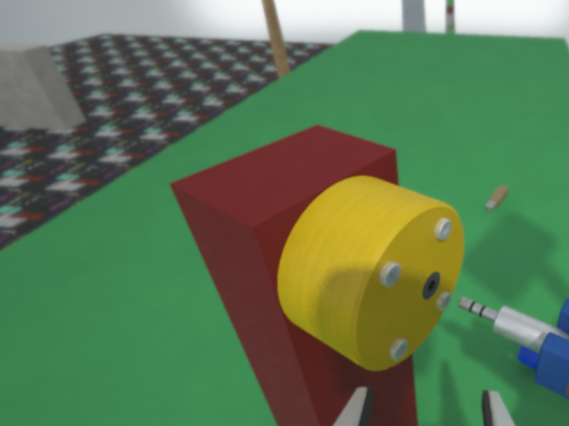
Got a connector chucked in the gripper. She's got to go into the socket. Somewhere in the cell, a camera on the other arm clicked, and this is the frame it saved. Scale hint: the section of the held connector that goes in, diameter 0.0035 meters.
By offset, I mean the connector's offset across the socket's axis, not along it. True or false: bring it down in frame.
False

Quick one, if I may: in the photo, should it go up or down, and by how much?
Up, 1 mm

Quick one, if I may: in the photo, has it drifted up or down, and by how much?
Down, 1 mm
